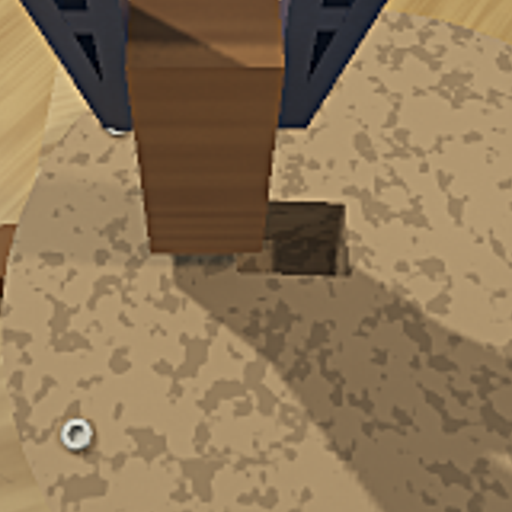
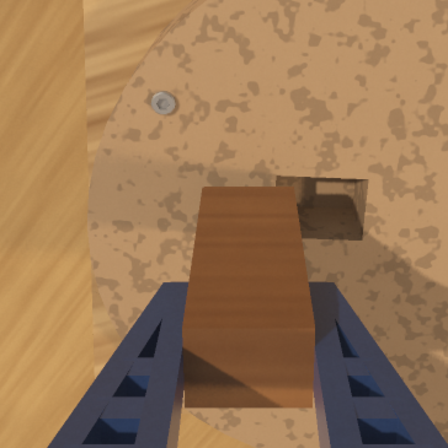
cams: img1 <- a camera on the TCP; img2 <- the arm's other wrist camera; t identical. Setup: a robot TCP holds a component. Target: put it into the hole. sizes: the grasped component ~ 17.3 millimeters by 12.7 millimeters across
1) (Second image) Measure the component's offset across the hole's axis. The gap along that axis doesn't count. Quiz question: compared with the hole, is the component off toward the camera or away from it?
Toward it
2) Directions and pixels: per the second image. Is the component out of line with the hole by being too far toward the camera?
Yes
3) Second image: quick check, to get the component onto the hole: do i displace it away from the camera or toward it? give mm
away from the camera, 2 mm
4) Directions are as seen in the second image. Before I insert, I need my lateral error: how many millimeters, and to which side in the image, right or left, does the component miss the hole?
14 mm, left
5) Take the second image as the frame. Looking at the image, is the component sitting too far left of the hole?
Yes
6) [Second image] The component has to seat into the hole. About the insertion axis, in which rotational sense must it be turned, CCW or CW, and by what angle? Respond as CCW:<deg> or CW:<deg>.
CW:3
